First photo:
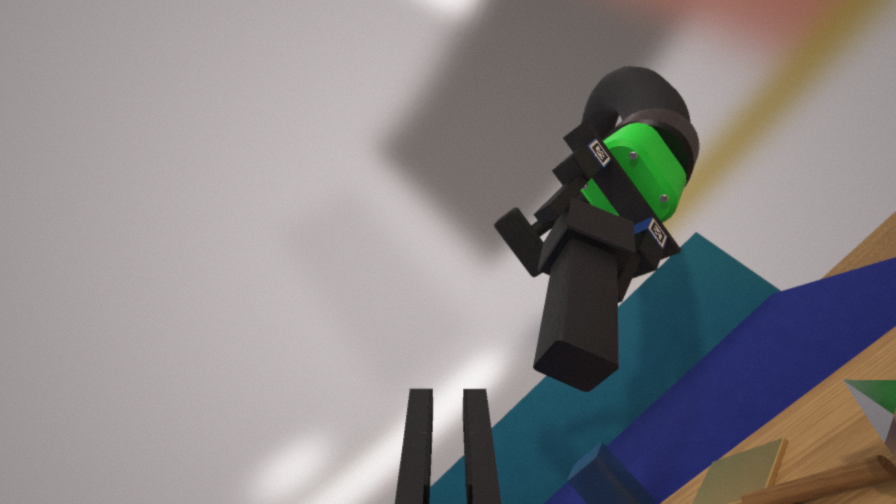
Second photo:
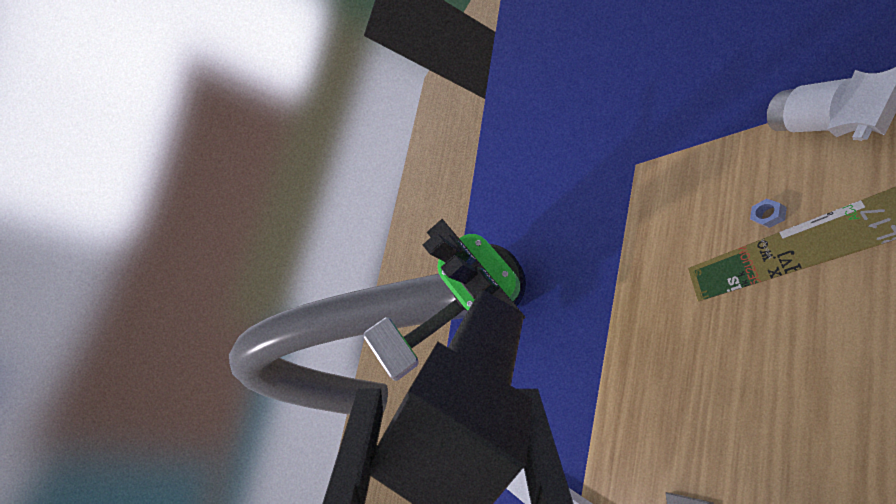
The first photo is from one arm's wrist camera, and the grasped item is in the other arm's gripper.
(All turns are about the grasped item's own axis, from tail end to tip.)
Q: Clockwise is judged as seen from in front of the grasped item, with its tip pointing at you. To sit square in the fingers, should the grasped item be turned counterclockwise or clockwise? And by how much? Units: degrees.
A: 26° clockwise

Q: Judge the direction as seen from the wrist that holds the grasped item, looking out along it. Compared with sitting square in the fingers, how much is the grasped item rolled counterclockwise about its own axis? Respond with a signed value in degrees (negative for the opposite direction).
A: -26
